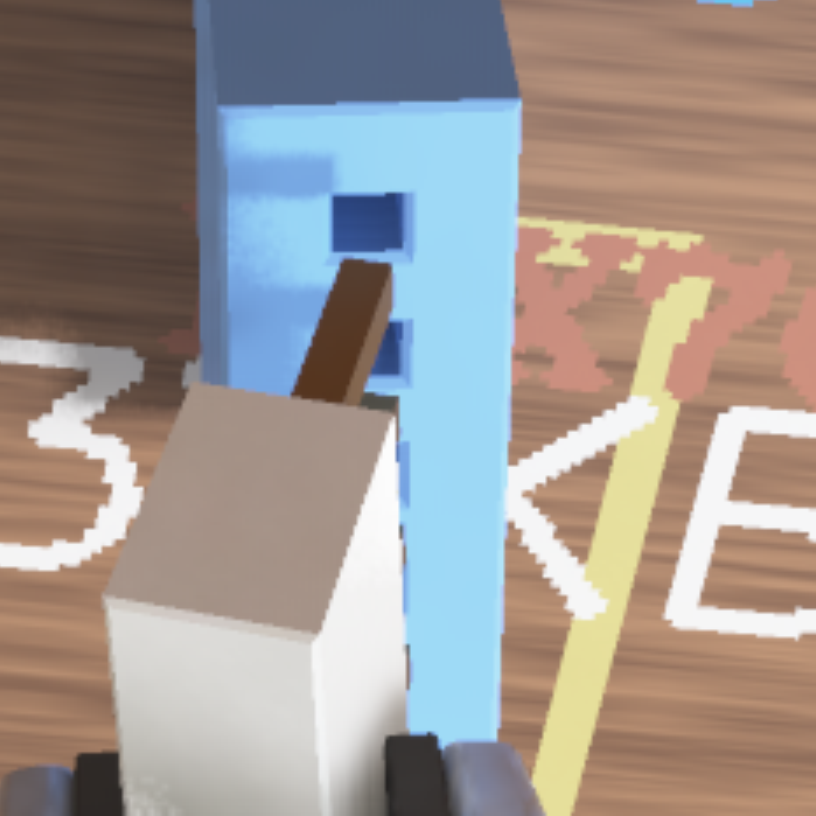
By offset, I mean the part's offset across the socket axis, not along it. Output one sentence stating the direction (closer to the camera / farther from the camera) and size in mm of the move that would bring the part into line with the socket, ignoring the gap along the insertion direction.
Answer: Move it 3 mm farther from the camera.

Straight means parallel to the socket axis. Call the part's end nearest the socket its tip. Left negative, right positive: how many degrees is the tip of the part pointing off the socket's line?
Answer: 18°

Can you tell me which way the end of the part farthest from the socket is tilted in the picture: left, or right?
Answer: Left

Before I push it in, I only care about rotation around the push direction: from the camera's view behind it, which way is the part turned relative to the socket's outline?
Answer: Counterclockwise
